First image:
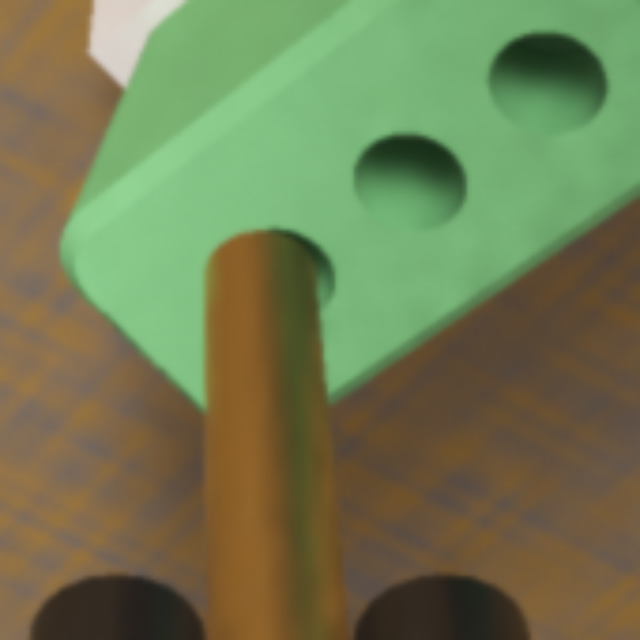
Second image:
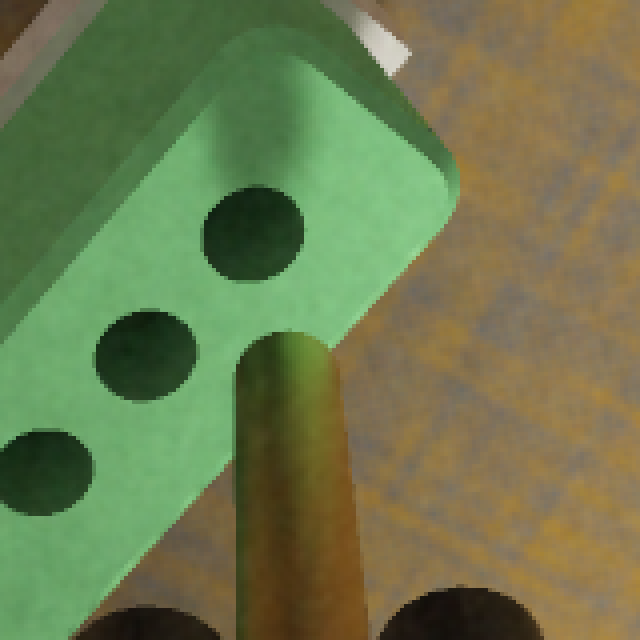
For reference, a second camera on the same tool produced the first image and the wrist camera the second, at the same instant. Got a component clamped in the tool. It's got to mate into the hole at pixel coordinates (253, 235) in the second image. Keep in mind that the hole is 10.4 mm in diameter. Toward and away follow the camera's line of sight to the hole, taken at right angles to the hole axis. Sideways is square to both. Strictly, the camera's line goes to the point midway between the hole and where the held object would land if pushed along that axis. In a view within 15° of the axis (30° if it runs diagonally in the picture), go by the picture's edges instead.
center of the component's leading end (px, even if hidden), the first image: (259, 271)
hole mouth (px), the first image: (280, 275)
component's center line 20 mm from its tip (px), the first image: (267, 426)
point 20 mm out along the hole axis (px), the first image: (245, 413)
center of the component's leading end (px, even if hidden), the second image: (287, 372)
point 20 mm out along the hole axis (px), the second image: (299, 330)
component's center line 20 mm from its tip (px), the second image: (294, 491)
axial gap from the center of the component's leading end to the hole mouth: 12.1 mm
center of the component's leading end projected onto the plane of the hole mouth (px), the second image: (260, 313)
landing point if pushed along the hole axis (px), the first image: (280, 195)
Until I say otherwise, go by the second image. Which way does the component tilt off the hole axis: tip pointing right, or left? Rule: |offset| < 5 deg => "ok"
right
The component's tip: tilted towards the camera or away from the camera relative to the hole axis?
away
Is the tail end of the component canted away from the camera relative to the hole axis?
no
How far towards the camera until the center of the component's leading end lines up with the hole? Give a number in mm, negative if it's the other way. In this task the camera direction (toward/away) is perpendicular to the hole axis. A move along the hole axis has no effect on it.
+8.4
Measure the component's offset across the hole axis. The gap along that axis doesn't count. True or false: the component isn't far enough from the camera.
False
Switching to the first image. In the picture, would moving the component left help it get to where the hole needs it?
No
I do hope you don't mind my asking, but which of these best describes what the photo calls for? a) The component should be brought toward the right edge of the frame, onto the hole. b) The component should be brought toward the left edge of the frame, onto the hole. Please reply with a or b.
a
